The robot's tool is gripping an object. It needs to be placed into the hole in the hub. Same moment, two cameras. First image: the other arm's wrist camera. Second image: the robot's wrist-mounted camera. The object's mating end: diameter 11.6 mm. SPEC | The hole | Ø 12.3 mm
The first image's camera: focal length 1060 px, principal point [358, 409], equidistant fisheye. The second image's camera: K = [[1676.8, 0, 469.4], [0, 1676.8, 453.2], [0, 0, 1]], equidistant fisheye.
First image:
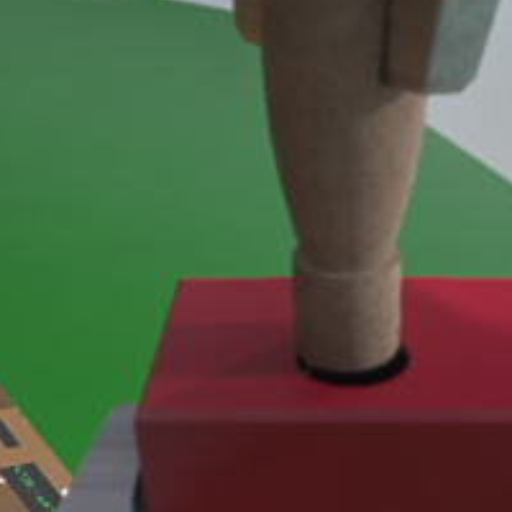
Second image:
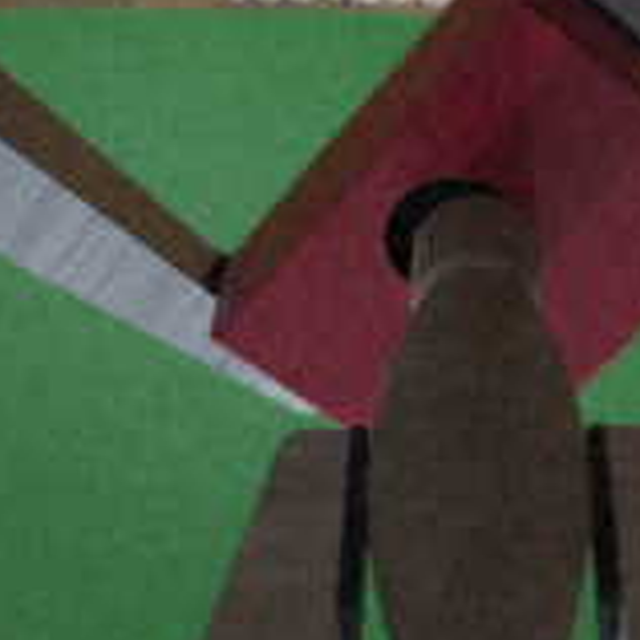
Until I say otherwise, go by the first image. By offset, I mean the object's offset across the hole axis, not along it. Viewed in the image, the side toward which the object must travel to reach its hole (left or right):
Right
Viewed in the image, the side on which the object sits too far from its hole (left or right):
Left
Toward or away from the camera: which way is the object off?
Away from the camera
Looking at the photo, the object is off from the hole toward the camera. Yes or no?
No
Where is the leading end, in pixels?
[345, 345]
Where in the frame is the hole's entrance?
[352, 357]
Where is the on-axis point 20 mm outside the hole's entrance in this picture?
[352, 186]
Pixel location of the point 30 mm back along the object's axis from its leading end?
[346, 83]
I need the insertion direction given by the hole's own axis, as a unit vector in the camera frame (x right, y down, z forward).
[0.00, 0.83, 0.55]
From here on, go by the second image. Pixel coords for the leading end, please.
[475, 247]
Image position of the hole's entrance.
[452, 238]
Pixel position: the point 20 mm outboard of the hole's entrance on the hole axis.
[451, 356]
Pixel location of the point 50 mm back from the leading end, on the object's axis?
[479, 612]
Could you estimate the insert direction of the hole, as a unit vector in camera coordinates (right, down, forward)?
[0.00, -0.59, 0.81]
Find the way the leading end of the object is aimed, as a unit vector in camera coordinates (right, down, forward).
[0.00, -0.59, 0.80]
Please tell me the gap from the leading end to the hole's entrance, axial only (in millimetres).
0.2 mm
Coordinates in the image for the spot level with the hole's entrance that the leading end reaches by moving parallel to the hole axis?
[475, 246]
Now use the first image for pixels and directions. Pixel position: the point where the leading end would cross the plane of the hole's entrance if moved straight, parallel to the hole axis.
[345, 347]
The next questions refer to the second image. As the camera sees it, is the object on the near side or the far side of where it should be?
the far side
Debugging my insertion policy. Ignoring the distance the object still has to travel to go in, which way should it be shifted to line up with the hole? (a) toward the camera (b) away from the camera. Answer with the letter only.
a
